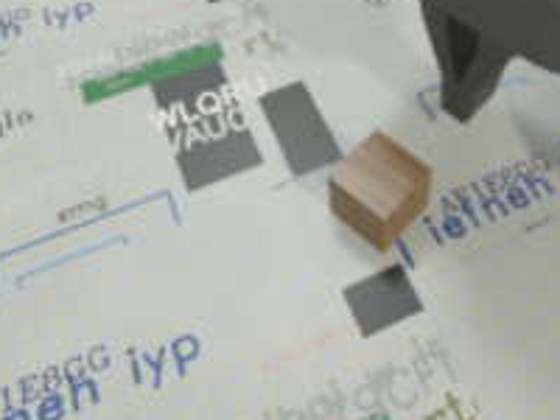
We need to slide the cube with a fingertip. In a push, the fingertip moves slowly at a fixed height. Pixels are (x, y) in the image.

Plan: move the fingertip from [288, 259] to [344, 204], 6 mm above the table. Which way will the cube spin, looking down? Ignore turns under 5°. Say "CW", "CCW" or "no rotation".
CW
